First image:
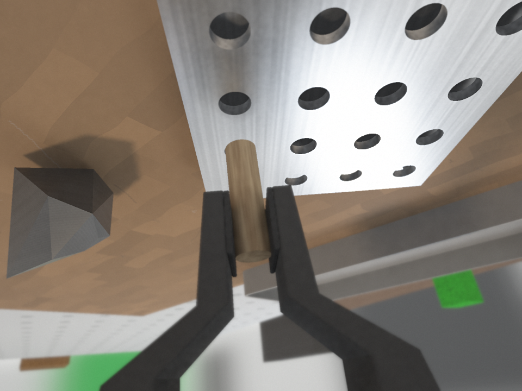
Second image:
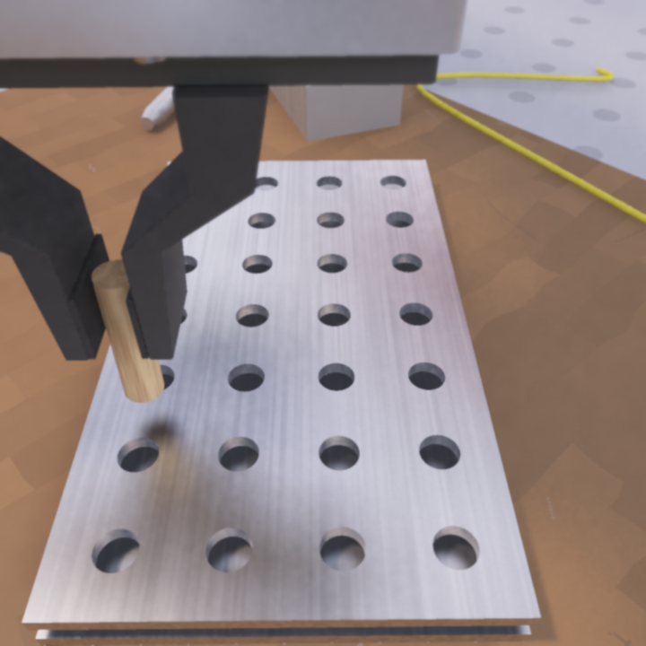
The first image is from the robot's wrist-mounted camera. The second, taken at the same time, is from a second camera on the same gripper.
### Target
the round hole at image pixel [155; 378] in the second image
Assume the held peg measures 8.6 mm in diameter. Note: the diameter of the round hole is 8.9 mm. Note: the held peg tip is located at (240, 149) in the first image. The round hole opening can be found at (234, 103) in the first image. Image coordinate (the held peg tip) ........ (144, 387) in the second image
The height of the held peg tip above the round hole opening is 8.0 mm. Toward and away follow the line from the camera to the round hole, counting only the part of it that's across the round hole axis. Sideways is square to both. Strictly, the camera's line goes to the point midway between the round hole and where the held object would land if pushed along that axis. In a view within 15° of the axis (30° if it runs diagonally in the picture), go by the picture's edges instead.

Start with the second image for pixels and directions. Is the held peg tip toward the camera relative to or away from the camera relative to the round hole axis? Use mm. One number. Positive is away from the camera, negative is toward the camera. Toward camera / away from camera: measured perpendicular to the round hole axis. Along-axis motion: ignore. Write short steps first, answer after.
The second image: tip at (144, 387), round hole at (155, 378)
The first image: tip at (240, 149), round hole at (234, 103)
Let g be the gap along the axis, d the offset away from the second image's camera, and s the offset to the right in the second image
s ≈ -3.1 mm
In the second image it looks -1.3 mm out along the axis: 0.68 g + 0.73 d + 0.01 s = -1.3
In the first image it looks 12.4 mm out along the axis: 0.73 g - 0.64 d - 0.25 s = 12.4
Solving: g = 7.9 mm, d = -9.1 mm
Final answer: -9.1
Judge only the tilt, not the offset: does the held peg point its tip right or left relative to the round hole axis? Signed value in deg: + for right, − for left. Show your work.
Tip at (144, 387)
30 mm back along its center line: (117, 282)
If it were straight, that would be at (112, 283)
The difference has a component of 5.1 px right
At about 5.57 px/mm, that's 5.1 / 5.57 = 0.9 mm
Its back end leans asin(0.9 / 30) = 2° that way, so its tip points left
Final answer: -2
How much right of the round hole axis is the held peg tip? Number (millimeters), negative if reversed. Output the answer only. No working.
-3.1
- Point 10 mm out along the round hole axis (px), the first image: (237, 133)
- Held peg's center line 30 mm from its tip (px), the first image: (252, 249)
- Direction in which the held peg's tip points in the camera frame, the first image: [-0.13, -0.87, 0.48]
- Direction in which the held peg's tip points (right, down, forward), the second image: [-0.02, 0.73, 0.68]
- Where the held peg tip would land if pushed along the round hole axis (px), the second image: (151, 410)
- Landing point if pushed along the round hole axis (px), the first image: (238, 126)
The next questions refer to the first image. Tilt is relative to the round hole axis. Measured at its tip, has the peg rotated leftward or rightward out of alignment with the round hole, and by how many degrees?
Leftward, 2°
